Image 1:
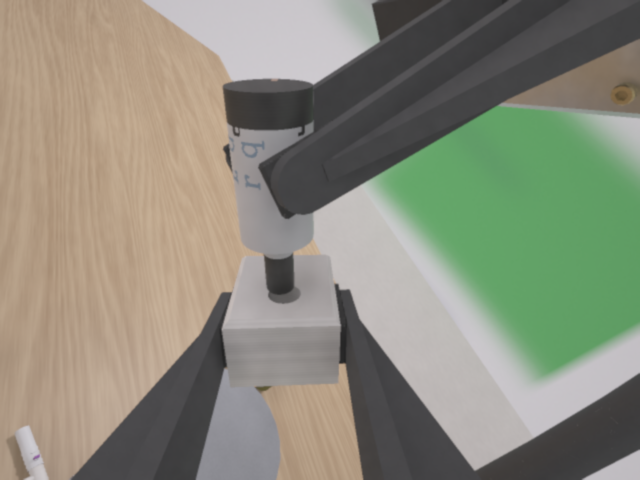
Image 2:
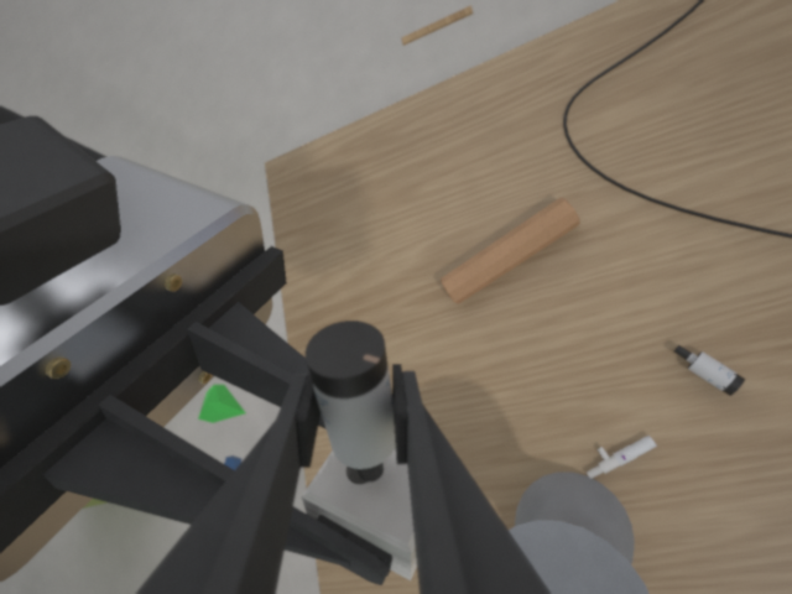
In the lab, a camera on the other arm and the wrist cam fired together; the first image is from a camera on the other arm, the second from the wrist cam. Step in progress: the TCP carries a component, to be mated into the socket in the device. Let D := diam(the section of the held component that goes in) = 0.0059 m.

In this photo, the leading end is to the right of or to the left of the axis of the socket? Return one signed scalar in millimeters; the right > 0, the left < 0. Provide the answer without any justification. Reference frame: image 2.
2
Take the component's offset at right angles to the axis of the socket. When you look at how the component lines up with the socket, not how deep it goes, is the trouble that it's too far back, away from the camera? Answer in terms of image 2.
No
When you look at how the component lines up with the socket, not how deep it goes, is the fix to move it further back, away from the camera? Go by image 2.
Yes
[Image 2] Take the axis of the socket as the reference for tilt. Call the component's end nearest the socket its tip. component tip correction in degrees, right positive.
-3
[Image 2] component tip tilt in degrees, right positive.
3
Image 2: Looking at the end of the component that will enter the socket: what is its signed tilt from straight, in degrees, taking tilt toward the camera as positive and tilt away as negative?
3°
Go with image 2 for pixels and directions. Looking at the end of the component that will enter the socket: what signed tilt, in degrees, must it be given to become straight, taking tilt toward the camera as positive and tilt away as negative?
-3°
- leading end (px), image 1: (280, 286)
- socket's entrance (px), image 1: (284, 293)
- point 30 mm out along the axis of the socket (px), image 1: (277, 146)
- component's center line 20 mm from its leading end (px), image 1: (275, 198)
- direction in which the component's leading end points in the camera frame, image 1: [-0.01, 0.86, 0.51]
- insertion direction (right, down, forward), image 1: [0.00, 0.90, 0.44]
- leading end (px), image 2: (371, 470)
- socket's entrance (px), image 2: (360, 470)
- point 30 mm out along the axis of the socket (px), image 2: (350, 387)
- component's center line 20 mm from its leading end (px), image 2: (359, 416)
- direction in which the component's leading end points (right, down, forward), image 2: [0.08, 0.78, 0.62]
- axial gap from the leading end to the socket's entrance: 0 mm
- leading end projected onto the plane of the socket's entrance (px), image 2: (371, 471)
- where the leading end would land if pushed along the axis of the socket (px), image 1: (280, 287)
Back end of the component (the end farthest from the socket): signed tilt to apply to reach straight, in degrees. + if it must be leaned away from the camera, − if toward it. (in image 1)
4°
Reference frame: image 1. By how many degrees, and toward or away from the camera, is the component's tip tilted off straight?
4 degrees, away from the camera.
